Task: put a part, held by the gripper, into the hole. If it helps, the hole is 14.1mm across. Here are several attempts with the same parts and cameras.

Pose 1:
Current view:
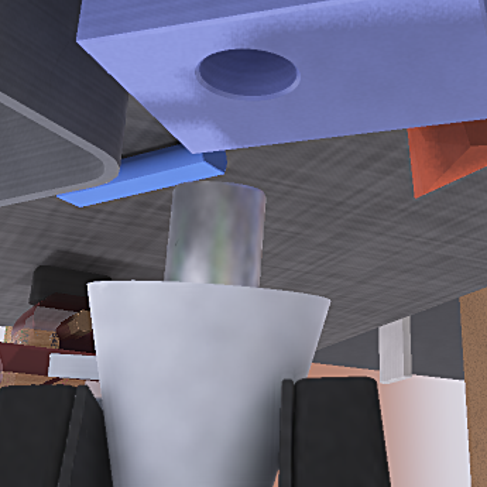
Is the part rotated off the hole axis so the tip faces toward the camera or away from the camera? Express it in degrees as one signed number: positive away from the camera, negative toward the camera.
-11

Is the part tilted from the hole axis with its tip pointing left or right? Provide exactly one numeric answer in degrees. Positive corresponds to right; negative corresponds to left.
2

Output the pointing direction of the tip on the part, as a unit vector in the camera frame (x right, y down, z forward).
[0.06, -0.96, 0.26]

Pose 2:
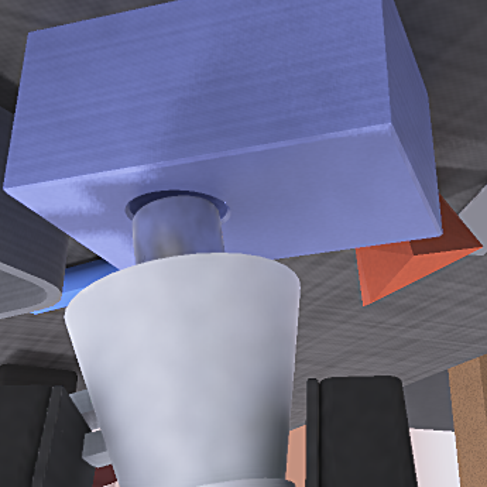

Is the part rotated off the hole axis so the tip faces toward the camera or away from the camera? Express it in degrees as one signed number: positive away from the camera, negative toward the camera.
5

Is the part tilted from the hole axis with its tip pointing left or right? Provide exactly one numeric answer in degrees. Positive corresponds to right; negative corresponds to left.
-8

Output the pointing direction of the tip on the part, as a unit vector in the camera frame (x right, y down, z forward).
[-0.20, -0.83, 0.53]

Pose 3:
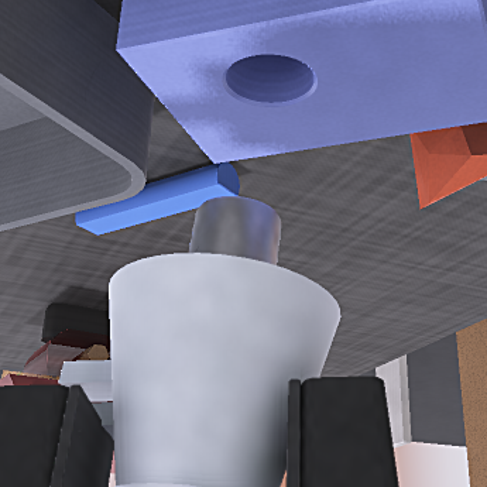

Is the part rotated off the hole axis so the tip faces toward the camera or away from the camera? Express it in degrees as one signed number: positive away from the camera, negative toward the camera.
4

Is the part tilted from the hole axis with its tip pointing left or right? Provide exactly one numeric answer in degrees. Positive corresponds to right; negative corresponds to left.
6

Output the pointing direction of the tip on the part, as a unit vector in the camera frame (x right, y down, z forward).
[0.08, -0.82, 0.57]

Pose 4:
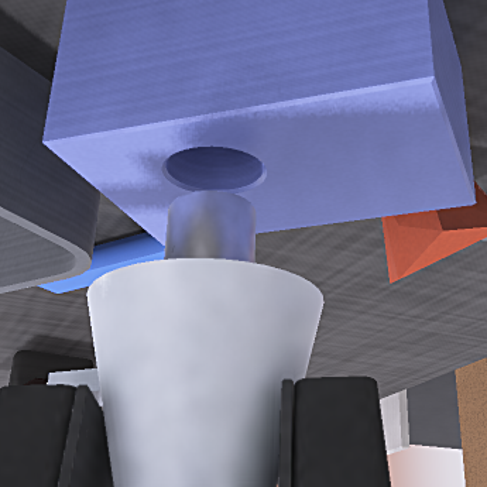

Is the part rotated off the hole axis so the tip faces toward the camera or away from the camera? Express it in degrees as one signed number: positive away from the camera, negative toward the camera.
0

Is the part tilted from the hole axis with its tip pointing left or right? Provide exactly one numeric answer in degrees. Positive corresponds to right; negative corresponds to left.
0

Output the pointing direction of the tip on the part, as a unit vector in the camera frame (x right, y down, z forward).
[-0.02, -0.86, 0.50]

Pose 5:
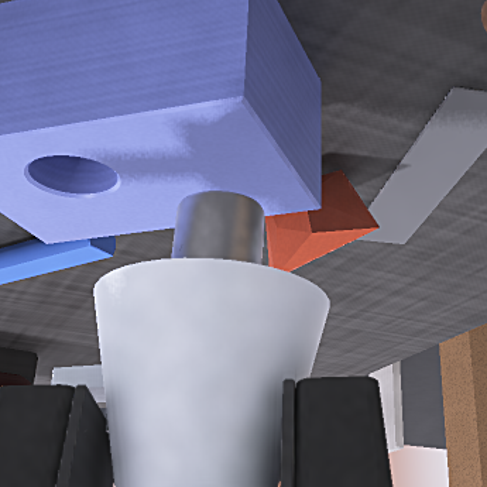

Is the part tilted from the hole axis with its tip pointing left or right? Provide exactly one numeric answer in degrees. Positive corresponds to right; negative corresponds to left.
1

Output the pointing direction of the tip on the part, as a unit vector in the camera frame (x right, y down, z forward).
[0.02, -0.86, 0.50]

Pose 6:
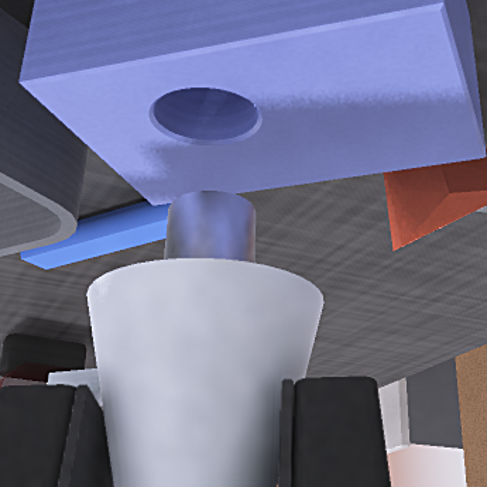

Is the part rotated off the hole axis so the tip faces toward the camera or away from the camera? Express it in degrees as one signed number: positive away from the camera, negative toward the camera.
0

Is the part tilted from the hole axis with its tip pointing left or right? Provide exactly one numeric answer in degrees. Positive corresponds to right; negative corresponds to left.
0

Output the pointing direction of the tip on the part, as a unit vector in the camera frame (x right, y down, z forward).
[-0.02, -0.86, 0.50]

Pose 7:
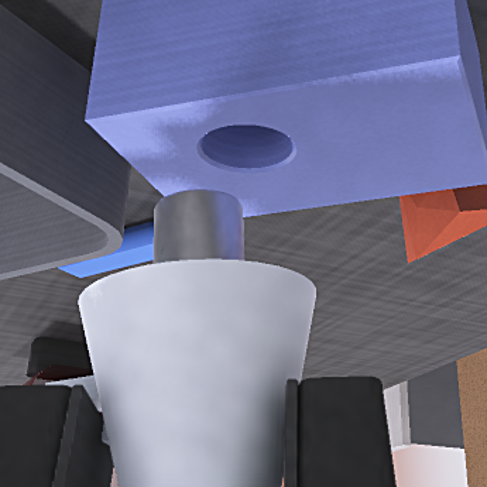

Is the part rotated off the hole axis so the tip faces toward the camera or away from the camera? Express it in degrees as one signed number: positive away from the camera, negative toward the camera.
-1

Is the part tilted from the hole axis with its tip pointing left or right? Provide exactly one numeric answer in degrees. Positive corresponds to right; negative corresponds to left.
-4

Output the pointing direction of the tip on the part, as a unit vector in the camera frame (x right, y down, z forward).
[-0.09, -0.87, 0.48]

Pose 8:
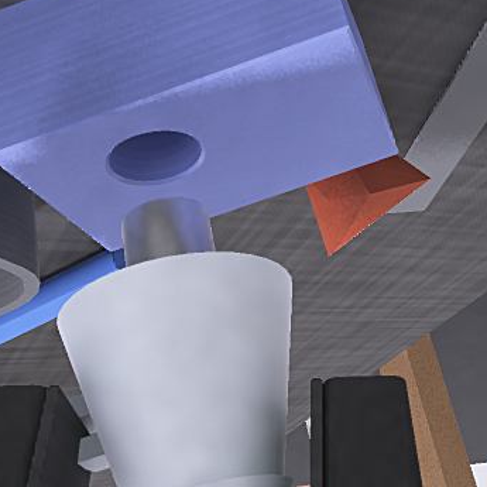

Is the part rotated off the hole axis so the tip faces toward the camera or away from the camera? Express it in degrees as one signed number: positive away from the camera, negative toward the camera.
0

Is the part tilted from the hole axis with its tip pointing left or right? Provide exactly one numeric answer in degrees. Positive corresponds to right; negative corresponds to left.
0

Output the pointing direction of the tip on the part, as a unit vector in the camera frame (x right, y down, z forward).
[-0.23, -0.82, 0.53]
